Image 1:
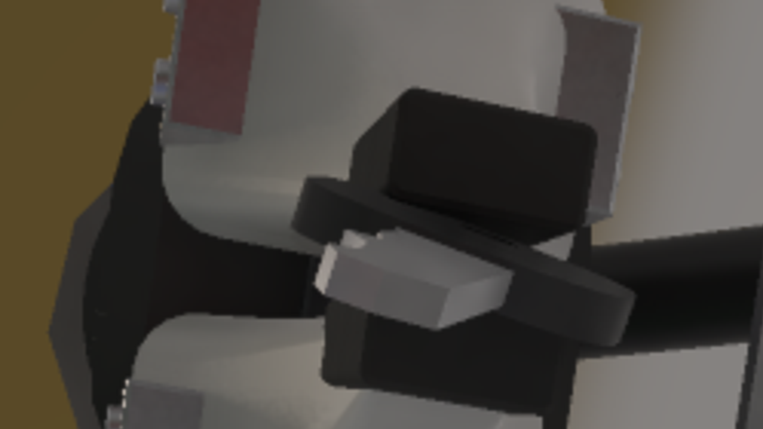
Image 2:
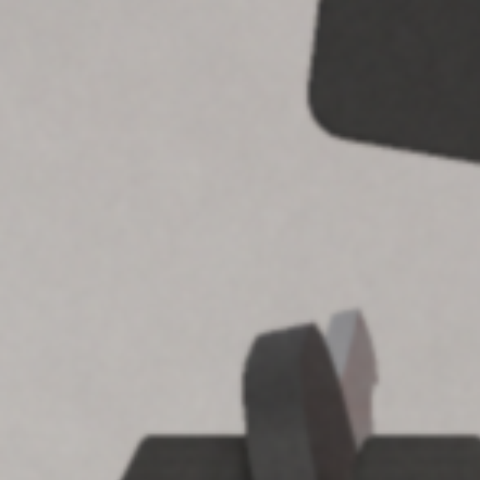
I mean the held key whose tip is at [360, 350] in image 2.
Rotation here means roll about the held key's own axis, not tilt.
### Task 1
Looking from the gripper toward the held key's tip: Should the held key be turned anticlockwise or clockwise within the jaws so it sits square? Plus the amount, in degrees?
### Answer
Clockwise, 11°
